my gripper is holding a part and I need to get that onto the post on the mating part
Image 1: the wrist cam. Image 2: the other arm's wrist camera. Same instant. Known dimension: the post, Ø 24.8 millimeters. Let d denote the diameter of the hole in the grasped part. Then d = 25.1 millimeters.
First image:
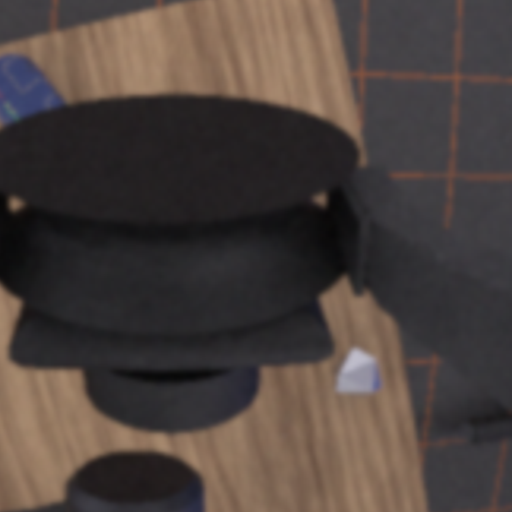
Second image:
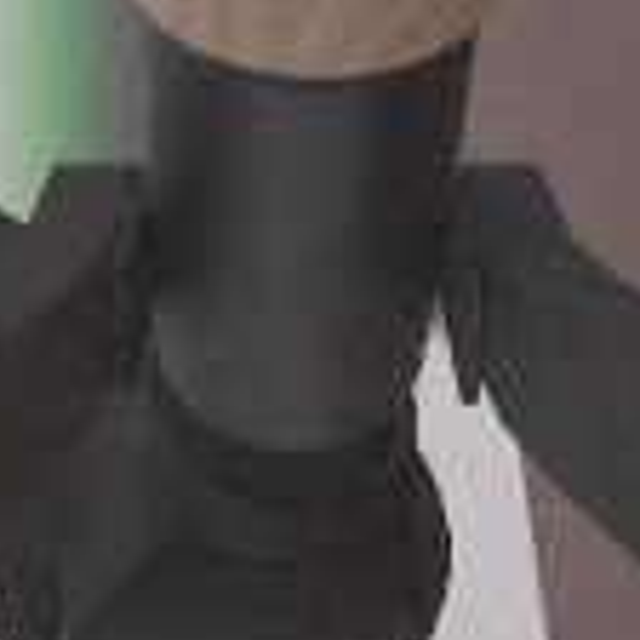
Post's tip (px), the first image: [134, 475]
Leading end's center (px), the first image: [172, 380]
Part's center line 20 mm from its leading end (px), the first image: [169, 278]
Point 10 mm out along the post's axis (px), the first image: [131, 425]
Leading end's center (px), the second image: [284, 393]
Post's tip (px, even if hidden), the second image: [291, 349]
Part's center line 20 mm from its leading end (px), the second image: [240, 486]
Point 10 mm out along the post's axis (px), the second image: [288, 407]
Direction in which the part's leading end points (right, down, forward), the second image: [0.26, -0.72, -0.65]
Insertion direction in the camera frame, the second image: [0.03, -0.74, -0.68]
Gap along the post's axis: 18.3 mm
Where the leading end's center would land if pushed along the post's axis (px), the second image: [289, 288]
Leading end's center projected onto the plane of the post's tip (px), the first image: [175, 473]
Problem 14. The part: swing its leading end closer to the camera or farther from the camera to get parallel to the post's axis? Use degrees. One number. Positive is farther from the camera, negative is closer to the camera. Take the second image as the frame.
-1.0
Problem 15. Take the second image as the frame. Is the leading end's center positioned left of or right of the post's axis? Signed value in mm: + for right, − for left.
-0.4
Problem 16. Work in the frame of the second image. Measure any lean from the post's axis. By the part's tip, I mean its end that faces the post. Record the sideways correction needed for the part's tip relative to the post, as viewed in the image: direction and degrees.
Left, 13.2°
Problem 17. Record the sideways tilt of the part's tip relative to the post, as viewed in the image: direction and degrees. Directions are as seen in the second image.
Right, 13.2°
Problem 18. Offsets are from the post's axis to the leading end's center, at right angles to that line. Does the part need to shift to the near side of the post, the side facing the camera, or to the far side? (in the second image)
near
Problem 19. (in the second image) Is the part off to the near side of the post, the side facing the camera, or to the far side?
far
